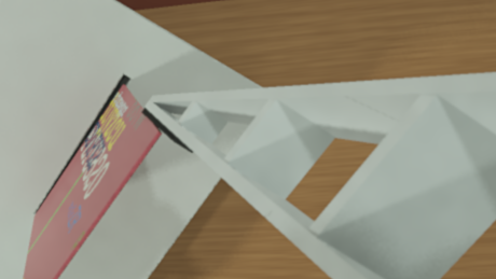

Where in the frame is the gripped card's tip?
(78,153)
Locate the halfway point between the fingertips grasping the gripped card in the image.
(80,214)
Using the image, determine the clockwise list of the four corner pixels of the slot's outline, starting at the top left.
(123,74), (131,78), (41,217), (34,213)
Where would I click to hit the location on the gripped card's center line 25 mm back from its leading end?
(79,170)
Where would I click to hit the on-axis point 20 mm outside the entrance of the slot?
(79,159)
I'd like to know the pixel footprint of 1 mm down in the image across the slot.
2.9
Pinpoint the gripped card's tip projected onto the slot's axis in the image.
(81,149)
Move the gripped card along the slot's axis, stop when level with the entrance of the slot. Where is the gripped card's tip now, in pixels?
(78,152)
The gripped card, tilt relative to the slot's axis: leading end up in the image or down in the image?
up
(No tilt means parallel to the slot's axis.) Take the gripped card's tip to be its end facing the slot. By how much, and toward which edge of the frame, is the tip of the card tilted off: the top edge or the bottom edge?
2.3° toward the top edge
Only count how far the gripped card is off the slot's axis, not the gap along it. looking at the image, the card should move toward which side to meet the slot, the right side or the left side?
the right side
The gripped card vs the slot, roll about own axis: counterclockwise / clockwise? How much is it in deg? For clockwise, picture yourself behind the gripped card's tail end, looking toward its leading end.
1.4° clockwise
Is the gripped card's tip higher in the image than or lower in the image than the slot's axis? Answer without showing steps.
lower
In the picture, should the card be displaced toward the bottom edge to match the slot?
No
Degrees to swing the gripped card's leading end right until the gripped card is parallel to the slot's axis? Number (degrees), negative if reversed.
2.7
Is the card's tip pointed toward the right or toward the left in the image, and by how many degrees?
Toward the left, 2.7°
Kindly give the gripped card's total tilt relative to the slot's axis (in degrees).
3.6
